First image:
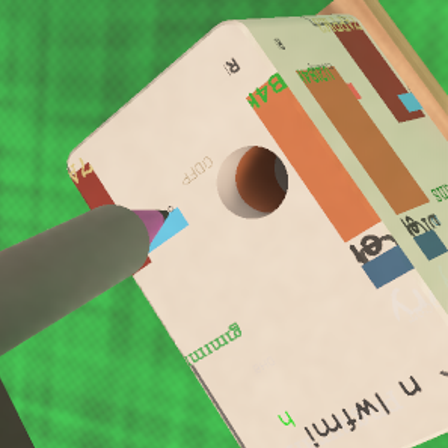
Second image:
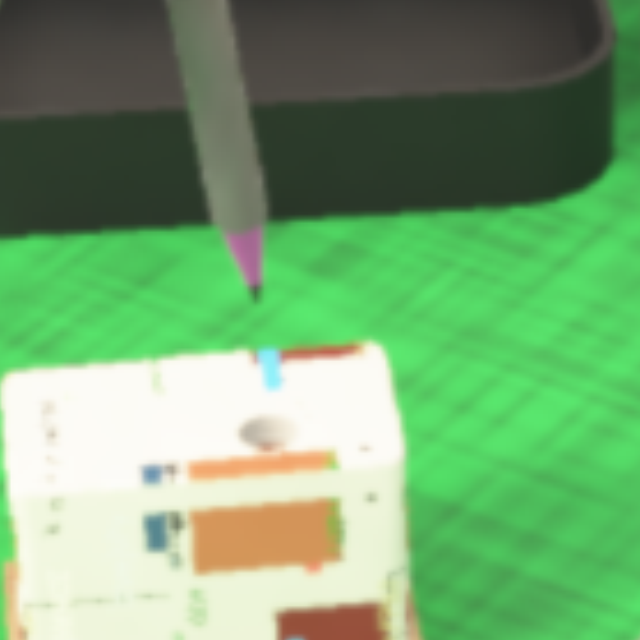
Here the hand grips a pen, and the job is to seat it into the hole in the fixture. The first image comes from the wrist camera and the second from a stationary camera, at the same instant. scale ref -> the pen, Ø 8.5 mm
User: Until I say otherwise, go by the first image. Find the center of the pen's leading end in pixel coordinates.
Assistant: (165, 213)

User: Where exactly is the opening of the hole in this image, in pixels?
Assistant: (251, 182)

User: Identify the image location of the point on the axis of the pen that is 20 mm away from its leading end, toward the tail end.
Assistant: (104, 246)

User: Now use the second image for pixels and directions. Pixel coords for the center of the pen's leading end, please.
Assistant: (257, 302)

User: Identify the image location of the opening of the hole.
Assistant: (269, 432)

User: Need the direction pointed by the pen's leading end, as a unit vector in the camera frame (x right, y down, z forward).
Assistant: [0.07, 0.75, 0.66]

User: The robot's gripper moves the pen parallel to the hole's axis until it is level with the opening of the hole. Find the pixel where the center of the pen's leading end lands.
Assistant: (263, 433)

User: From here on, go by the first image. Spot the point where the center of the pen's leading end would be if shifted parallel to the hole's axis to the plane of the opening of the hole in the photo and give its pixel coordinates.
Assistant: (256, 187)

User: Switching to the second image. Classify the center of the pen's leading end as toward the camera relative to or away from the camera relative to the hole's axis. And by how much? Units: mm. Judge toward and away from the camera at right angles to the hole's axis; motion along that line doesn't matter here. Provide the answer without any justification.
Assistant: 0.2 mm toward

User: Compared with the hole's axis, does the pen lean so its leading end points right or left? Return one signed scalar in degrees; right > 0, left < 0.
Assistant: 6.8

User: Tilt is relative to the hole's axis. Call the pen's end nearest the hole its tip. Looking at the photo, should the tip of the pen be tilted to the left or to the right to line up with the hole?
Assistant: To the left.

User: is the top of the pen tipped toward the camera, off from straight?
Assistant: yes
